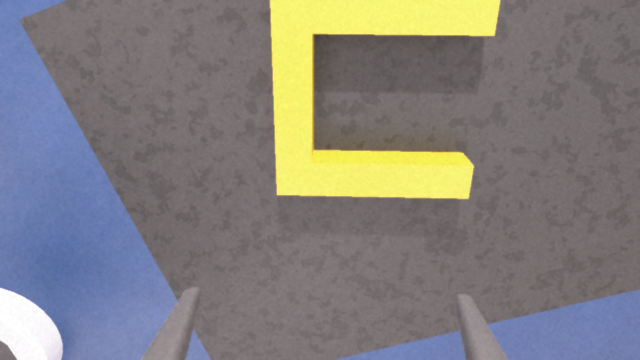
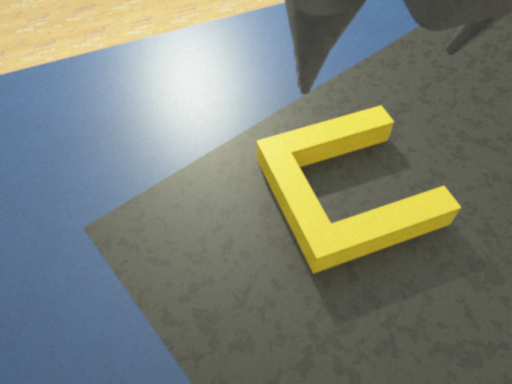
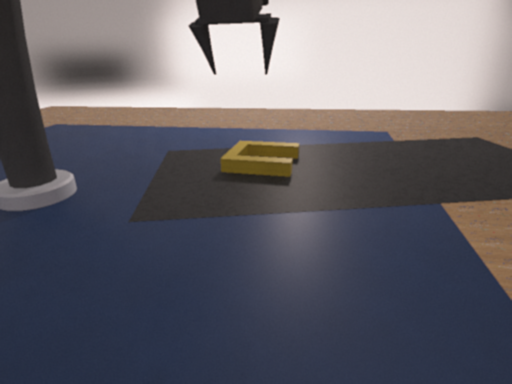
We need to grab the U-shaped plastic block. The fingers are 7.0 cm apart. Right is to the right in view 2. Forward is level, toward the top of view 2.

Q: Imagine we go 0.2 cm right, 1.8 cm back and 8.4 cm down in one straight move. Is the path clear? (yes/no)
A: yes
